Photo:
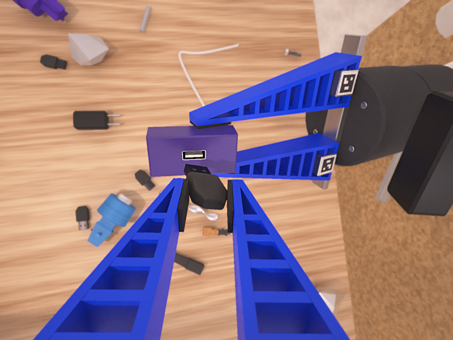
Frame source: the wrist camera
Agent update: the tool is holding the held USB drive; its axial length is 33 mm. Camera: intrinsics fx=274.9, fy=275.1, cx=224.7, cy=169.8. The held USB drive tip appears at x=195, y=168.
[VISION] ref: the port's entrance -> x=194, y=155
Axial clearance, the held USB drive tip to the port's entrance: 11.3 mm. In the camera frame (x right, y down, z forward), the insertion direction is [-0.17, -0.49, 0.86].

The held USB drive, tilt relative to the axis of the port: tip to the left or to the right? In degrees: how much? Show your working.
Tip at x=195, y=168
30 mm back along its center line: x=212, y=200
If it were straight, that would be at x=200, y=202
The difference has a component of 12.2 px to the right
At about 2.32 px/mm, that's 12.2 / 2.32 = 5.3 mm
Its tail end leans asin(5.3 / 30) = 10° that way, so its tip points to the left
So: 10° left

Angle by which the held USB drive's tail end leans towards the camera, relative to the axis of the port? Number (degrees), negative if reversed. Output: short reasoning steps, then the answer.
Tip at x=195, y=168
30 mm back along its center line: x=212, y=200
If it were straight, that would be at x=200, y=202
The difference has a component of 1.1 px further from the camera
At about 1.88 px/mm, that's 1.1 / 1.88 = 0.6 mm
Its tail end leans asin(0.6 / 30) = 1° that way, so its tip points nearer to the camera
So: -1

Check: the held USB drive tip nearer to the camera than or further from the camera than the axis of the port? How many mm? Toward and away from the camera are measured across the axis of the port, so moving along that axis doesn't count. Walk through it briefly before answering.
Tip at x=195, y=168, port at x=194, y=155
Gap along the axis ≈ 11.3 mm
Pushed straight in, it lands at x=193, y=159
Its miss has a component of 3.9 px further from the camera
Scale that way ≈ 1.61 px/mm
Offset = 3.9 / 1.61 = 2.4 mm
So: 2.4 mm further

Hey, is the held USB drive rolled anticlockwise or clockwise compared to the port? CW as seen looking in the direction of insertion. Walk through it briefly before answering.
Across its tip, its midline runs from x=184, y=167 to x=205, y=170
Matched to the port, that would run from x=184, y=170 to x=206, y=167
So it's rolled about 17° clockwise
So: Clockwise

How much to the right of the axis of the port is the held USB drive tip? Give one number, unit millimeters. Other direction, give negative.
-0.4

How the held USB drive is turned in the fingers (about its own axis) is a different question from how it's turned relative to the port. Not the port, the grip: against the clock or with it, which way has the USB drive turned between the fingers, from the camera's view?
with

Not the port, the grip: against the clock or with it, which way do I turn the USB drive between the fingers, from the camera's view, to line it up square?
against
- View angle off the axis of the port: 26°
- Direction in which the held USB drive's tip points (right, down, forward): [-0.34, -0.47, 0.82]
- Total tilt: 10°
